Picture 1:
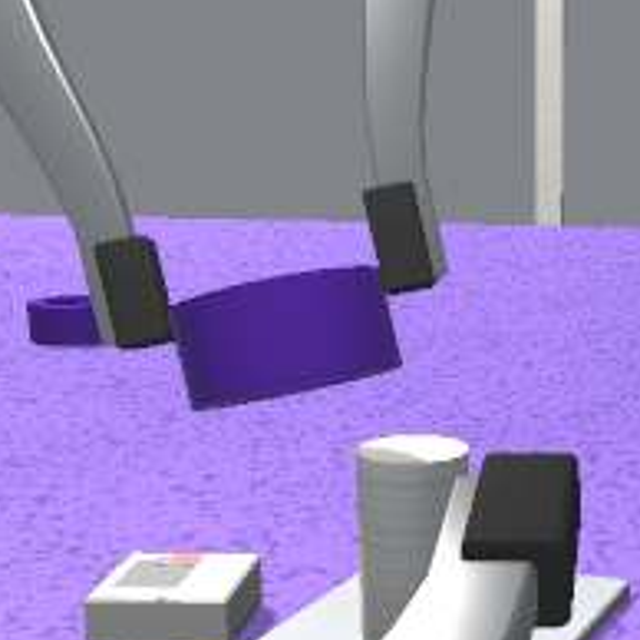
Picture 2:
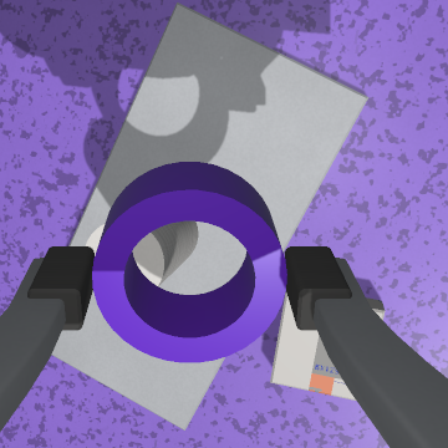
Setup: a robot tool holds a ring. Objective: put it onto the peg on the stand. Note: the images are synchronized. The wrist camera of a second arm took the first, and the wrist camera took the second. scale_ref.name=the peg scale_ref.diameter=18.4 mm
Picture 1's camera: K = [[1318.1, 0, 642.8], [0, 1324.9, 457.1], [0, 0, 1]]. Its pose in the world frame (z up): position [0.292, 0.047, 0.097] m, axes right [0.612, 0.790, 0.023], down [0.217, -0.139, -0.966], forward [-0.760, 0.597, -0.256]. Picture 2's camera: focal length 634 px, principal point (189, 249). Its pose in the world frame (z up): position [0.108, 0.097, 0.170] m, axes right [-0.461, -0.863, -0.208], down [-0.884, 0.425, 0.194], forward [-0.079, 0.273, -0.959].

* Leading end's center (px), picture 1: (299, 388)
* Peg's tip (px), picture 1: (412, 448)
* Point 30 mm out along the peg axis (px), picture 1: (408, 267)
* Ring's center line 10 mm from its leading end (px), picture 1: (284, 326)
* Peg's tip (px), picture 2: (123, 262)
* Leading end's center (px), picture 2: (189, 243)
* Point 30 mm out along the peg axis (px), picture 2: (69, 299)
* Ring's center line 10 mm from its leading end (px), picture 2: (189, 267)
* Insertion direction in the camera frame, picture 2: [0.21, -0.19, 0.96]
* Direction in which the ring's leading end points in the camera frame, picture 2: [0.00, -0.42, 0.91]
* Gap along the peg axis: 11.9 mm
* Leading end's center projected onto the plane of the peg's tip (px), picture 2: (201, 233)
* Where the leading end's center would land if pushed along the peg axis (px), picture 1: (302, 461)
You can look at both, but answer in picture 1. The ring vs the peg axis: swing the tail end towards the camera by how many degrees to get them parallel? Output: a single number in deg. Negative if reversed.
+14
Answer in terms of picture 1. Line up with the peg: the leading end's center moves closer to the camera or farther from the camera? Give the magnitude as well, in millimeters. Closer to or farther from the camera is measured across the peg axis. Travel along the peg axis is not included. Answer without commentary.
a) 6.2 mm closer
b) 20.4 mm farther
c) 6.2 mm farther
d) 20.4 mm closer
c
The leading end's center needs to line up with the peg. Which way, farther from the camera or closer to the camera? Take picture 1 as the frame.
Farther
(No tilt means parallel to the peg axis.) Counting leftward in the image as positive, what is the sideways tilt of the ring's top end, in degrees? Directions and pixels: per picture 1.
11°
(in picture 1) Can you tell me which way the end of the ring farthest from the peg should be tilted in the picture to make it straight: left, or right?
Right
